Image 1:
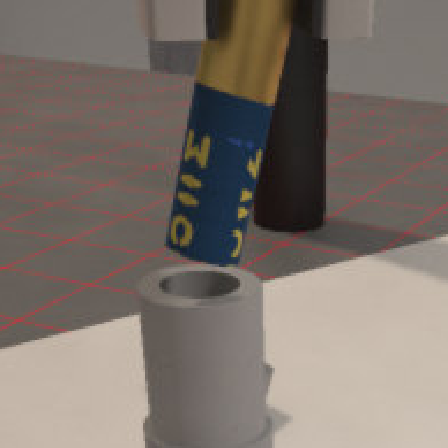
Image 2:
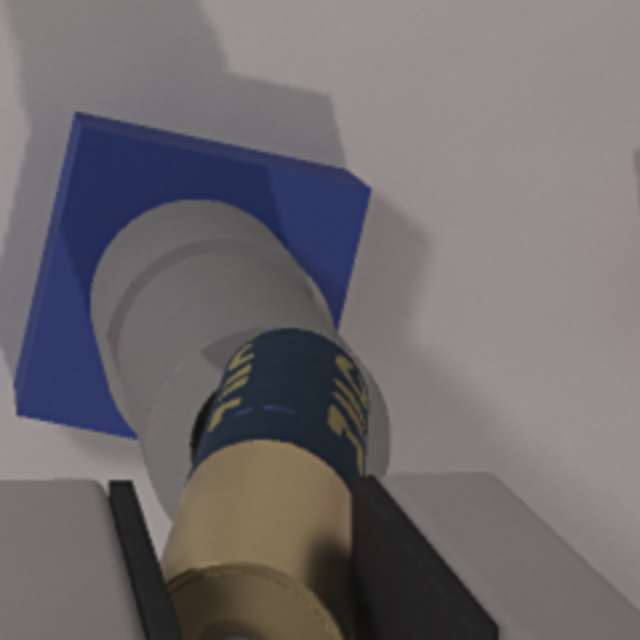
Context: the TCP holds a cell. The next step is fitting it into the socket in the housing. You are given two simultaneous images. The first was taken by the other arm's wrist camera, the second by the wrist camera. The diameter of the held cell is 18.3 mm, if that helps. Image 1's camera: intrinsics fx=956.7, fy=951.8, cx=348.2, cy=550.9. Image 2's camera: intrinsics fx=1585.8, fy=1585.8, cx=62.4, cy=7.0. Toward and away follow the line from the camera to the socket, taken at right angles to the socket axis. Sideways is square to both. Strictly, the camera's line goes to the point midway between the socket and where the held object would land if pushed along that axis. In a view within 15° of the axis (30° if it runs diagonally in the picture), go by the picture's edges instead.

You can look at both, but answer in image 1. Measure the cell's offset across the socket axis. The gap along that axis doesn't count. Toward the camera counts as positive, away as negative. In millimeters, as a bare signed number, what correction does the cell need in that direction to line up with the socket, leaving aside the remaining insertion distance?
-9.8

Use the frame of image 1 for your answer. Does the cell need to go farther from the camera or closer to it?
Farther from the camera, by 9.8 mm.

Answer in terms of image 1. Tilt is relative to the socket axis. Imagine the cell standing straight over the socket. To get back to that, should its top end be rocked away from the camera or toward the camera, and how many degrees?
Toward the camera, 4.4 degrees.

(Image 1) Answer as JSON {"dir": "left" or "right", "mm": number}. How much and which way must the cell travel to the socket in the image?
{"dir": "left", "mm": 1.0}

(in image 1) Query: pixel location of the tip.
(202, 254)

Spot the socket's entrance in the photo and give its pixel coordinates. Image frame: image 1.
(200, 284)

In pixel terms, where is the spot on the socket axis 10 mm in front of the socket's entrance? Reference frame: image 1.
(197, 245)

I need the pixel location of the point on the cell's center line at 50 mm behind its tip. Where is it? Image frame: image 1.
(247, 31)

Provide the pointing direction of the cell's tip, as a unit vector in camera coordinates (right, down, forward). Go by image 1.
[-0.27, 0.85, 0.46]

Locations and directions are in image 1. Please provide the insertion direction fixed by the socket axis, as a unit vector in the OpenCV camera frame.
[-0.03, 0.82, 0.57]

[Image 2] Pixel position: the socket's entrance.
(269, 445)

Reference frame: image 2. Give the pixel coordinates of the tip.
(293, 399)

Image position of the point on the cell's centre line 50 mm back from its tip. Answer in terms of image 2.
(256, 585)

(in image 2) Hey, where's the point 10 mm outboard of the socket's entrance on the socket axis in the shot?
(284, 474)

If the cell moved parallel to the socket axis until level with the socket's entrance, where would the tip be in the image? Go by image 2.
(276, 372)

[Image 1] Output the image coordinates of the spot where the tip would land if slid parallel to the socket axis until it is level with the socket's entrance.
(204, 297)
